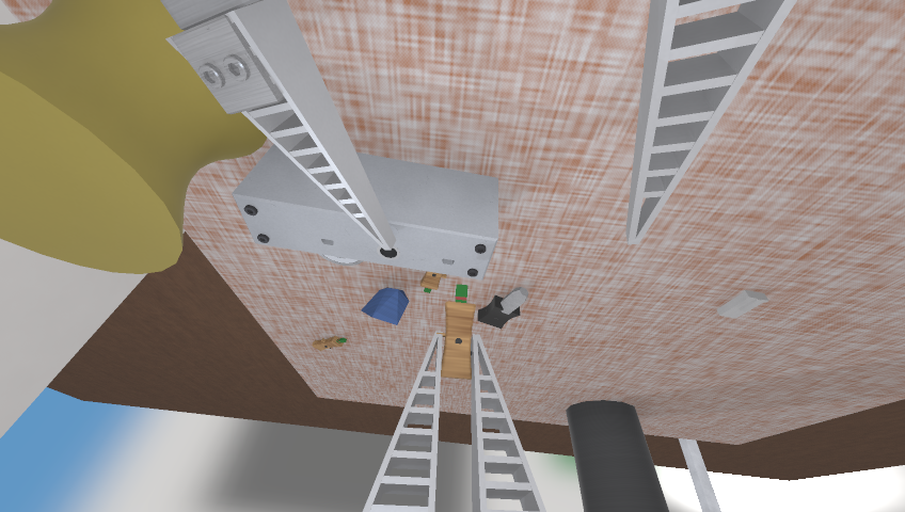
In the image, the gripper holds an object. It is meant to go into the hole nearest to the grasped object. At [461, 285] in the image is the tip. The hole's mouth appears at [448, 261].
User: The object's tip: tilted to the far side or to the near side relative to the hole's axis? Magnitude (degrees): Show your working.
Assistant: If it were straight, the object would be seen about 54° from end-on
It's seen about 72° from end-on
Its rear end leans 72 - 54 = 18° to the far side, so its tip points to the near side
Answer: 18 deg to the near side
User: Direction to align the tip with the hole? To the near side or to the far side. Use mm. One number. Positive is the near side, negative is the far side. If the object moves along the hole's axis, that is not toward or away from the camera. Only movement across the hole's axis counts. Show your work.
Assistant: Tip at [461, 285], hole at [448, 261]
Gap along the axis ≈ 9.1 mm
Pushed straight in, it lands at [463, 267]
Its miss has a component of 3.9 px to the far side
Scale that way ≈ 1.57 px/mm
Offset = 3.9 / 1.57 = 2.5 mm
Answer: 2.5
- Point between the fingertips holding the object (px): [456, 336]
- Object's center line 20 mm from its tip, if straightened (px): [457, 331]
